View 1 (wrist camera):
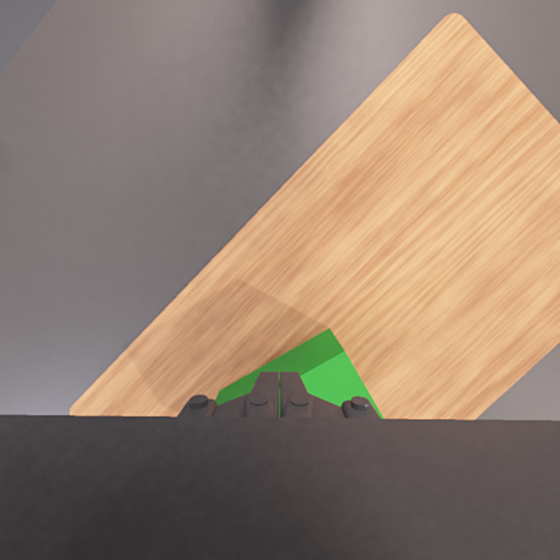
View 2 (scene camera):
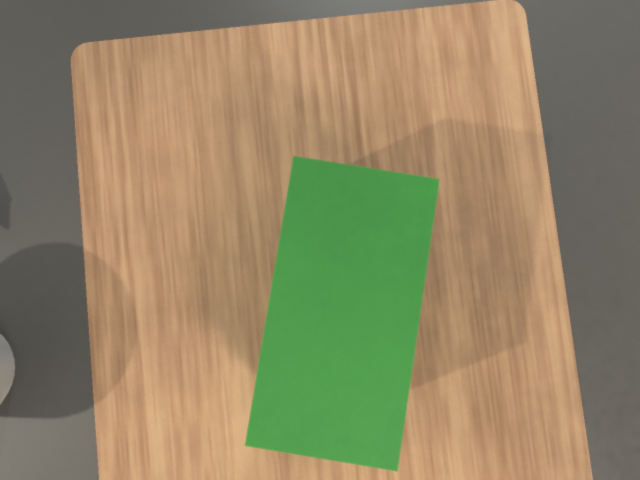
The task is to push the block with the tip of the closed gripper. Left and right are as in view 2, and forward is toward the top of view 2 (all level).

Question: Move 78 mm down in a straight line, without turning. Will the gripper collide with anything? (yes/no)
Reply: no
